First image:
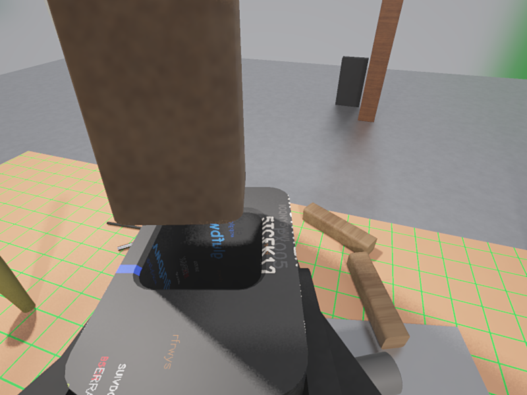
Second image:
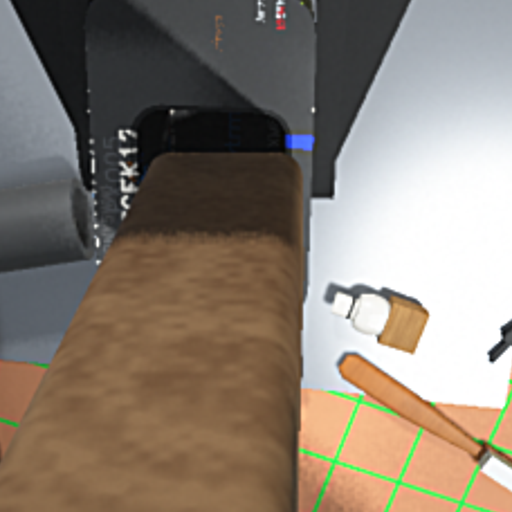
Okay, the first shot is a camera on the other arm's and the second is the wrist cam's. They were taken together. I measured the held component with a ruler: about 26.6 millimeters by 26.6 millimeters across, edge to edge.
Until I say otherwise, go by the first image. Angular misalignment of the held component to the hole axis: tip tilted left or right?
left

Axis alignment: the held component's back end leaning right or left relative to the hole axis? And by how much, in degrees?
2° right

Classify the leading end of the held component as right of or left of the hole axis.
left

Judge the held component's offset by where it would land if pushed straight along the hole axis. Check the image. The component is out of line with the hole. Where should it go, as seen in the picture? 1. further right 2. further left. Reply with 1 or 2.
1

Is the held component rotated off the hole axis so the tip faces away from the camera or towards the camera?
towards

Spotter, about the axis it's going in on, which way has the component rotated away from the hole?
Counterclockwise

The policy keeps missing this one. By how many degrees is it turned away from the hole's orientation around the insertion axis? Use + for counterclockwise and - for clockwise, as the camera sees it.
2°

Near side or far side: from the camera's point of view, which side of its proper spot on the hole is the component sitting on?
Far side

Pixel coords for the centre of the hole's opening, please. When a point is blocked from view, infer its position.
[207, 241]

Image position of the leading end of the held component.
[188, 193]

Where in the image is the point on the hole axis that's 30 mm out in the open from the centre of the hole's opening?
[188, 122]

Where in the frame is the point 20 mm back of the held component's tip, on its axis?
[175, 106]

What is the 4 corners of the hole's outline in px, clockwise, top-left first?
[167, 209], [262, 209], [261, 286], [130, 286]

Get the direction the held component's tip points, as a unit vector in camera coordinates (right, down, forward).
[0.00, 0.87, 0.49]

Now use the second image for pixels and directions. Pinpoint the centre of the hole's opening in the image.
[211, 187]

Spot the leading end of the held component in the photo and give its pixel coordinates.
[227, 227]

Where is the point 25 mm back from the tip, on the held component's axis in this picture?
[214, 284]

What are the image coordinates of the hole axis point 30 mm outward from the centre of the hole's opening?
[193, 230]

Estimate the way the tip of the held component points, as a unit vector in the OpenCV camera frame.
[0.00, -0.47, 0.88]

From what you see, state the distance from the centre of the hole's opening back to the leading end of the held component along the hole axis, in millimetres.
11.4

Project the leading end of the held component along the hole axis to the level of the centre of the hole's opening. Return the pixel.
[232, 211]

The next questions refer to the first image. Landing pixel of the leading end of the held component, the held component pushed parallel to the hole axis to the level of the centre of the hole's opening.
[195, 230]
